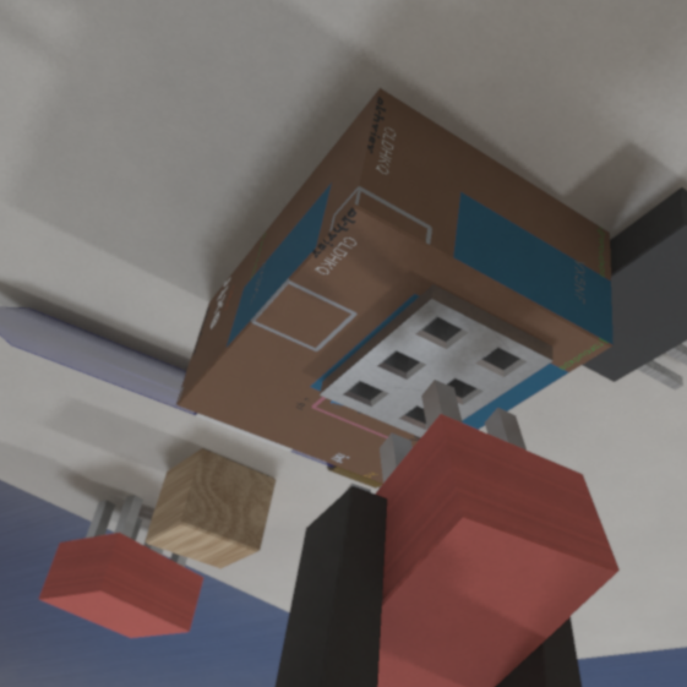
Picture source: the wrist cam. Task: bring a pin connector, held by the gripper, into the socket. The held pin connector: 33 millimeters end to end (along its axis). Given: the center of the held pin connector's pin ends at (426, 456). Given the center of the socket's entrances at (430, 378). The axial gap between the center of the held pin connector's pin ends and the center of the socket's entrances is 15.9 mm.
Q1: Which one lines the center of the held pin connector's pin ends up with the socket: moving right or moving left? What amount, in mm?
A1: Left, 0.9 mm
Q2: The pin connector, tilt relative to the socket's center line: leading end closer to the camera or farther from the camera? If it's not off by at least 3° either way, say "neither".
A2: Farther
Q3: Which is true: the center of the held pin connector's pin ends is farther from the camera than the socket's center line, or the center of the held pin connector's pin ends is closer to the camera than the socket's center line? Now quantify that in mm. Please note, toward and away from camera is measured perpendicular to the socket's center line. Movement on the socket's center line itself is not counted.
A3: Closer, 1.4 mm
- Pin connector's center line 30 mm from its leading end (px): (455, 613)
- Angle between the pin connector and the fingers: 12°
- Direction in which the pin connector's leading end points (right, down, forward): [-0.17, -0.60, 0.78]
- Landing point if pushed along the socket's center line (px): (436, 375)
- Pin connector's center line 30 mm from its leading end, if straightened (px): (404, 645)
